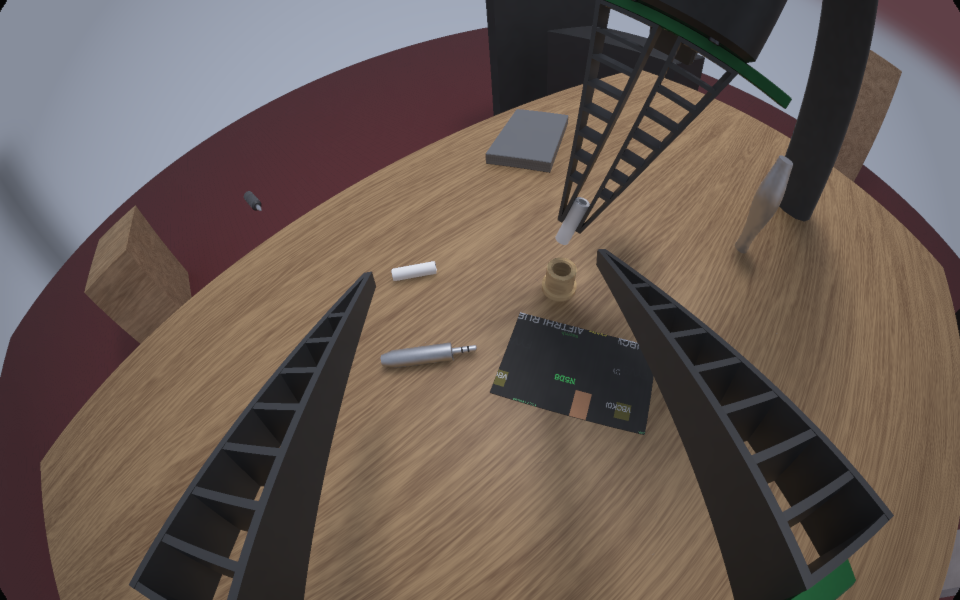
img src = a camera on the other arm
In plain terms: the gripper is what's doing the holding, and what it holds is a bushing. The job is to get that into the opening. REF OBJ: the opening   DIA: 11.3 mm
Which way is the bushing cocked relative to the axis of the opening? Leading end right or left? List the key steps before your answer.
Leading end at x=562, y=239
20 mm back along its center line: x=575, y=214
If it were straight, that would be at x=565, y=213
The difference has a component of 10.6 px right
At about 1.81 px/mm, that's 10.6 / 1.81 = 5.9 mm
Its tail end leans asin(5.9 / 20) = 17° that way, so its leading end points left
So: Left

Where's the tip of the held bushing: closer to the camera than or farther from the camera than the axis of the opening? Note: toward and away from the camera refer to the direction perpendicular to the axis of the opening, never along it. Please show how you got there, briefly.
Leading end at x=562, y=239, opening at x=561, y=268
Gap along the axis ≈ 13.8 mm
Pushed straight in, it lands at x=559, y=255
Its miss has a component of 11.8 px farther from the camera
Scale that way ≈ 1.19 px/mm
Offset = 11.8 / 1.19 = 9.9 mm
So: Farther

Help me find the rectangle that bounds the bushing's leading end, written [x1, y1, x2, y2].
[555, 234, 568, 244]

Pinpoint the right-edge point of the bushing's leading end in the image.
x=568, y=242

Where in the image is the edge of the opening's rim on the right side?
x=571, y=269

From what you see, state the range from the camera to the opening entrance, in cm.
21.1 cm

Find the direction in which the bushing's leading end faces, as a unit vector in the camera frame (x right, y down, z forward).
[-0.23, 0.58, 0.78]

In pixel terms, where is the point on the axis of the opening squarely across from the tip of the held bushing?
x=564, y=252
